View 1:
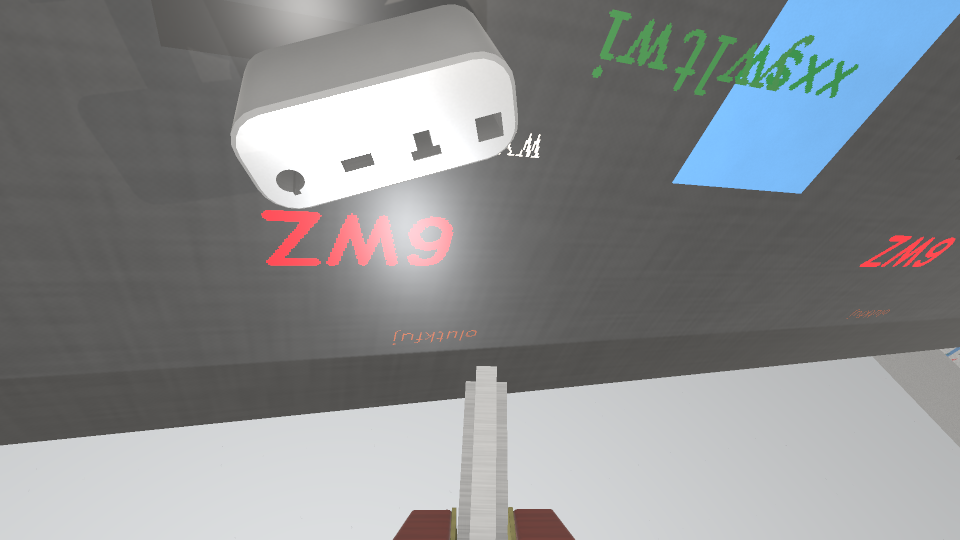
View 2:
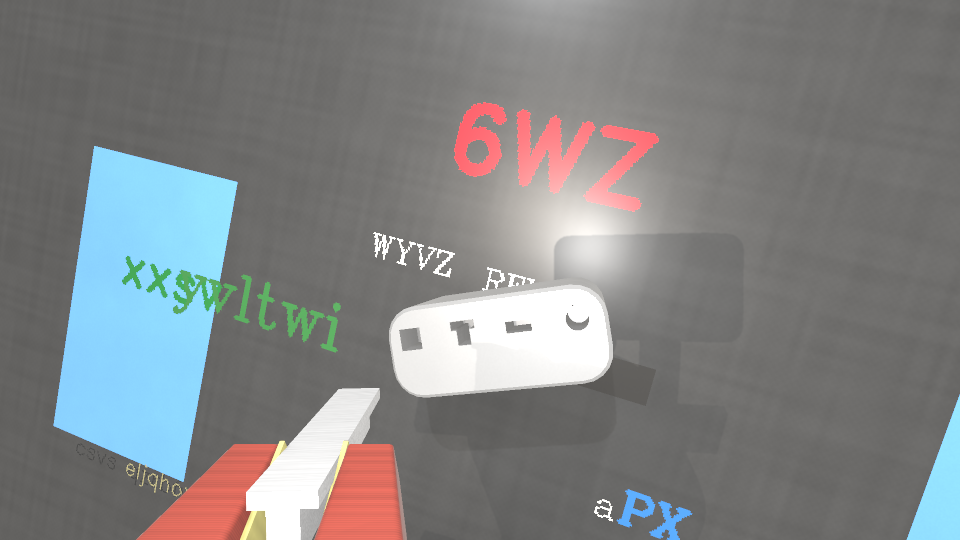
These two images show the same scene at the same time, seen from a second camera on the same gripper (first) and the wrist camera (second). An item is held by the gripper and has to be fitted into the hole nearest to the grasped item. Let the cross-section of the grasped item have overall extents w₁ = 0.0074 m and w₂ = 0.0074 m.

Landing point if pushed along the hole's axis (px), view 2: (467,332)
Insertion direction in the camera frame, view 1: [-0.24, -0.71, 0.66]
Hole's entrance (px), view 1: (424,144)

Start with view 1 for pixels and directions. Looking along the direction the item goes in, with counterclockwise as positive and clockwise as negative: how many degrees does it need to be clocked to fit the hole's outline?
8.3°
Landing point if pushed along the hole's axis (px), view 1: (419,146)
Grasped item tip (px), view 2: (359,408)
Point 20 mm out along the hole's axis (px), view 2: (445,345)

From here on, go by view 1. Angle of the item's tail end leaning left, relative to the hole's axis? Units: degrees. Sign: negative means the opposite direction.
15.7
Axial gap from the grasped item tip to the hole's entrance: 7.64 cm
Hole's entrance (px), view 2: (463,333)
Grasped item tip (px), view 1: (486,376)
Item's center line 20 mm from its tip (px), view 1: (483,497)
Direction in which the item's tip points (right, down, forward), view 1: [0.03, -0.74, 0.67]
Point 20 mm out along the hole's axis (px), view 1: (437,186)
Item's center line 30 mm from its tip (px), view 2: (304,493)
